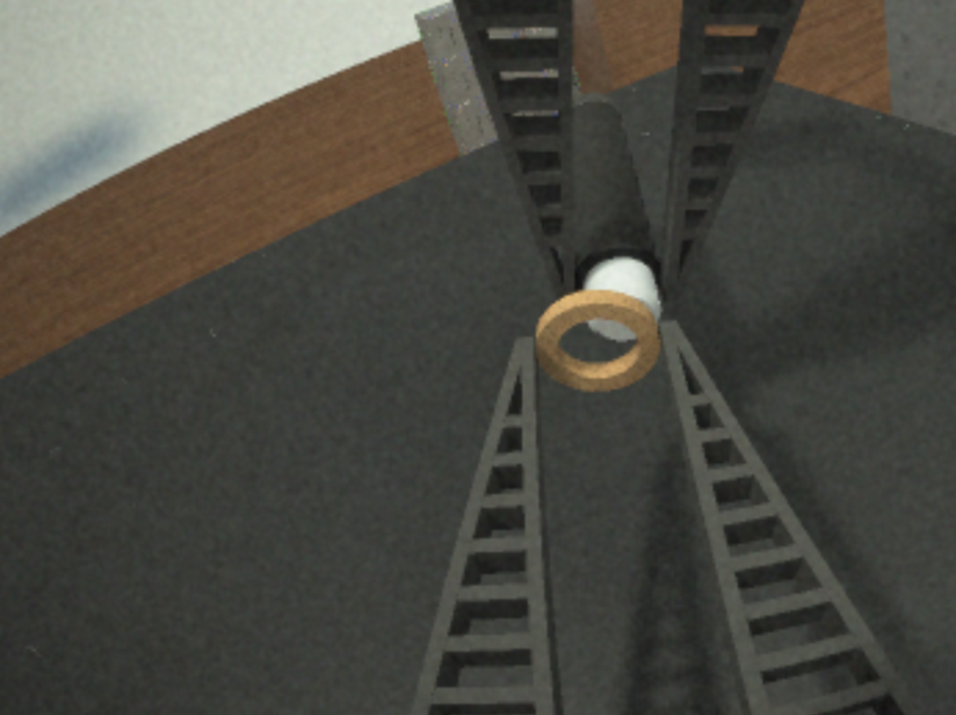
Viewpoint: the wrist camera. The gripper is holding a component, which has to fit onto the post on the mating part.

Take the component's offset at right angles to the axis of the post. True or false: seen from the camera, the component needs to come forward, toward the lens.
False
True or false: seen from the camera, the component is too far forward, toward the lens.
True
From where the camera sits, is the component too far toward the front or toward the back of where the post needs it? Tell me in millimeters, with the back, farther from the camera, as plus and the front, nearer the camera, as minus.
-2.7 mm
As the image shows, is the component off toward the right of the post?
No
